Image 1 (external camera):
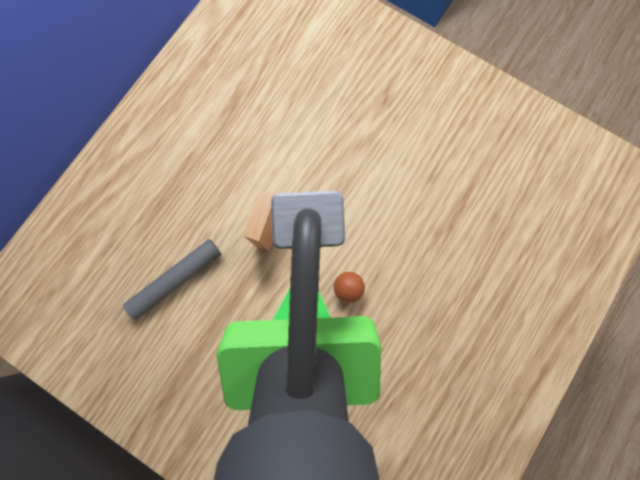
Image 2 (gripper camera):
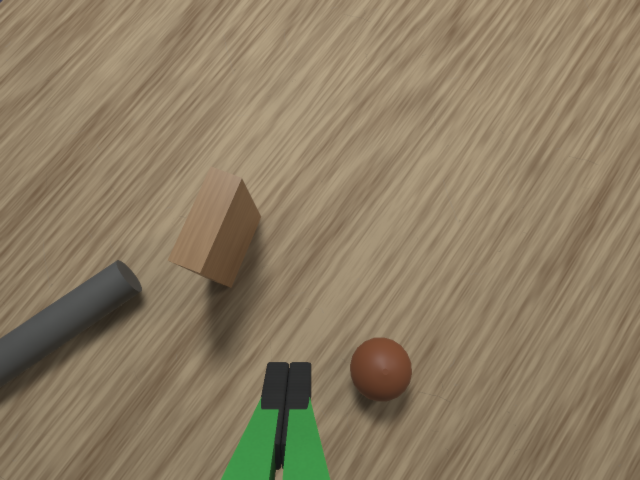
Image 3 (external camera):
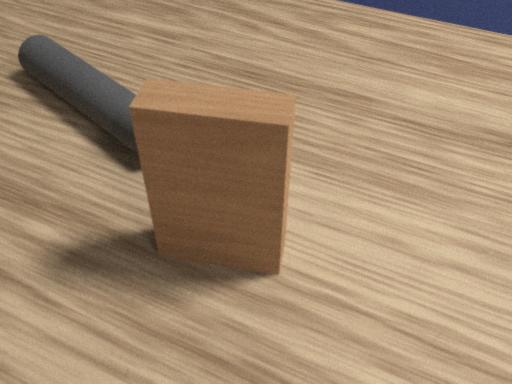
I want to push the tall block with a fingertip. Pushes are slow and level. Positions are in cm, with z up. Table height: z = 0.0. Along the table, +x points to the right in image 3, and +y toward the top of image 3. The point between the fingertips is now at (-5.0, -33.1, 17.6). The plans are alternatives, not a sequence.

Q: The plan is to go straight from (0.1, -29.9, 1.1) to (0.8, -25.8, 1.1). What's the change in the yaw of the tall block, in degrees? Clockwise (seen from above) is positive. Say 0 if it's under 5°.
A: 30

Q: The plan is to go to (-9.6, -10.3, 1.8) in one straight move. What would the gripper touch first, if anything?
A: The rod

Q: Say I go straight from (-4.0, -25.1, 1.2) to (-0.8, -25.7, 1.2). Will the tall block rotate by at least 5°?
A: No

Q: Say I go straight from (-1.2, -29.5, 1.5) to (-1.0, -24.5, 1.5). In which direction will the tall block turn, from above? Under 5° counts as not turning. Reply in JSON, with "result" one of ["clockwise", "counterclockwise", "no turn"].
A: {"result": "clockwise"}

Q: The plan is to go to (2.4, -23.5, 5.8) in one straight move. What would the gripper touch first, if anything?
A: The tall block

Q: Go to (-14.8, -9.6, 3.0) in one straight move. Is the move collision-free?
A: Yes.
